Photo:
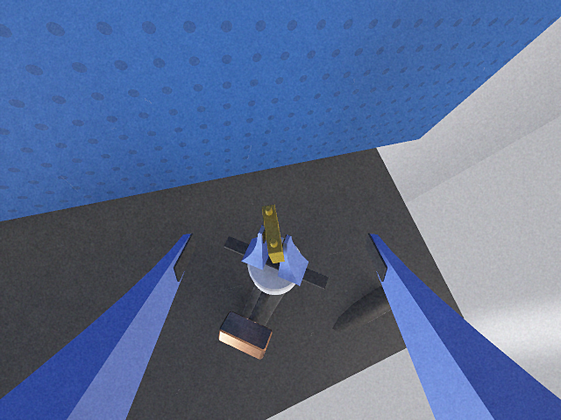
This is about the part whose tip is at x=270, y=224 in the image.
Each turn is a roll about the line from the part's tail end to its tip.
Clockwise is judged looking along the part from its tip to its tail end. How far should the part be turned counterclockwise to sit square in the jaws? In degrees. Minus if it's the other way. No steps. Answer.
-32
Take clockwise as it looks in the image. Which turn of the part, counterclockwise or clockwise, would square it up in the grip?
clockwise
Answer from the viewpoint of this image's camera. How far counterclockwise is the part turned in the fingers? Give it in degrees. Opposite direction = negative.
32
